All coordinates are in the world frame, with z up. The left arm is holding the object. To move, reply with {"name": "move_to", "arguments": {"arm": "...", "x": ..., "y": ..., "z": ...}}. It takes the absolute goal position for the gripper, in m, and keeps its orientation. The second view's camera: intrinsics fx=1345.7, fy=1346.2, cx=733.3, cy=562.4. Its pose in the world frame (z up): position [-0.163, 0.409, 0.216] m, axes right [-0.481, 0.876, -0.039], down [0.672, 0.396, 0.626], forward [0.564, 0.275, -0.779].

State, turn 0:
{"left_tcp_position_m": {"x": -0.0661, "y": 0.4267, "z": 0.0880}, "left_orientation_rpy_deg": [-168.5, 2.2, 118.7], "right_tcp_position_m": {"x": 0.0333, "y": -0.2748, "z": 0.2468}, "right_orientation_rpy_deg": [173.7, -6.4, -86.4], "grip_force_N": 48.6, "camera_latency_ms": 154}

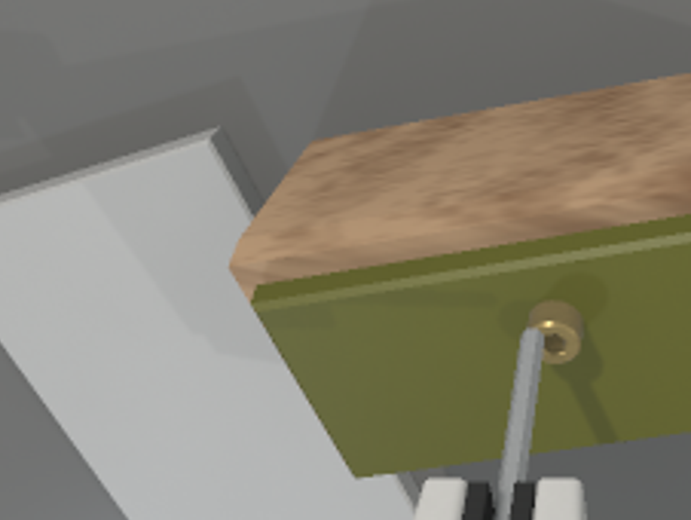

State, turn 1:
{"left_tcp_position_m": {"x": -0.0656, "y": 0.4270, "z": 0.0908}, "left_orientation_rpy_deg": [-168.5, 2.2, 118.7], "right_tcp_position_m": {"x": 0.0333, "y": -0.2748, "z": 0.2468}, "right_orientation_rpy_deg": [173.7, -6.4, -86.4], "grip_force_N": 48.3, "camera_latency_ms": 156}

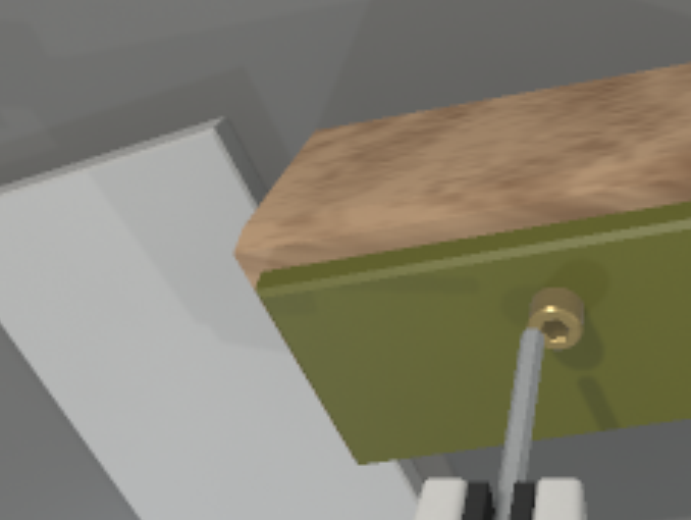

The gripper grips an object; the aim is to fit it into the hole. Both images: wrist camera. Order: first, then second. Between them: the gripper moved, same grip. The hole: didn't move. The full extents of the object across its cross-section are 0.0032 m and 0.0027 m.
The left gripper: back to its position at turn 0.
{"name": "move_to", "arguments": {"arm": "left", "x": -0.0661, "y": 0.4267, "z": 0.0880}}
